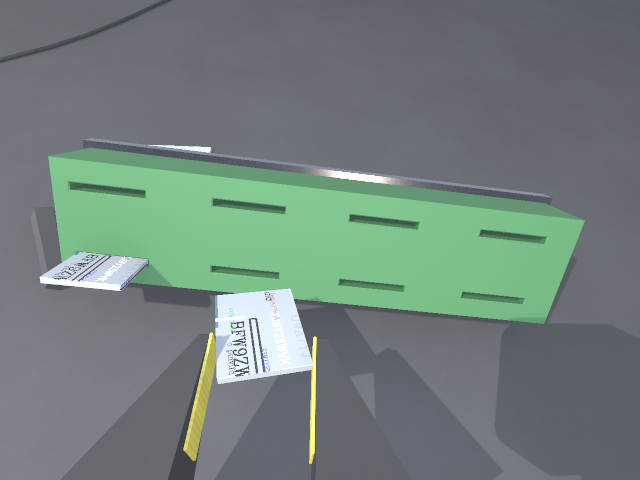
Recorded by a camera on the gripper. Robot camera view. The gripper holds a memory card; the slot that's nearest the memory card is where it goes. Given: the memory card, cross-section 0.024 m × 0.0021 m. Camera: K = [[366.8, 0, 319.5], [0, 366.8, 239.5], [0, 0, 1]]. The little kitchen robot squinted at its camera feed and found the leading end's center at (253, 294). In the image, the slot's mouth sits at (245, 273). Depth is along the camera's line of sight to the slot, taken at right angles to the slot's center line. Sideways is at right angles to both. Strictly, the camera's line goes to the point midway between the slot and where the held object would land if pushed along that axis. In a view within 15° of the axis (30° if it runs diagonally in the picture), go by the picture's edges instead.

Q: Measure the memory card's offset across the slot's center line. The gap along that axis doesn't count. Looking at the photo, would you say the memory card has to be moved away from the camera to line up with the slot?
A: Yes

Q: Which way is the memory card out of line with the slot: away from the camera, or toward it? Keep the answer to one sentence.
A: It is out of line toward the camera.

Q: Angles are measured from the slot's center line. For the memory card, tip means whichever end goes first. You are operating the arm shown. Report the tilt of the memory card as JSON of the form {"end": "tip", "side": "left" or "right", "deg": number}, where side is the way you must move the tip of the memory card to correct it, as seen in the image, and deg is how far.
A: {"end": "tip", "side": "right", "deg": 16.4}

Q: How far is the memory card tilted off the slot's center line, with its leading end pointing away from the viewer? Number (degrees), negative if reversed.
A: -5.6

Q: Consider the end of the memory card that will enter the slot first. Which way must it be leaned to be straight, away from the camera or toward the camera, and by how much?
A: Away from the camera, 5.6°

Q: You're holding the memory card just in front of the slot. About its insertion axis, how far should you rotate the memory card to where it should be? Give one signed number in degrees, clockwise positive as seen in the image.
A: +3.7°

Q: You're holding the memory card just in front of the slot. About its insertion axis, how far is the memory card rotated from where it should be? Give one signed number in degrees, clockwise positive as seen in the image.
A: -3.7°
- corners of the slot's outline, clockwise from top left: (211, 266), (279, 273), (278, 279), (211, 272)
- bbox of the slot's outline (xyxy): [211, 266, 279, 279]
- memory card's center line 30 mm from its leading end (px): (265, 368)
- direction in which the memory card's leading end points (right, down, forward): [-0.25, -0.51, 0.82]
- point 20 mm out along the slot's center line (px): (234, 300)
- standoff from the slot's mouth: 16.0 mm
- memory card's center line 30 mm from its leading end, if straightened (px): (235, 353)
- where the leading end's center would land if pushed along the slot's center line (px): (260, 272)
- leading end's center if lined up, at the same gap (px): (236, 294)
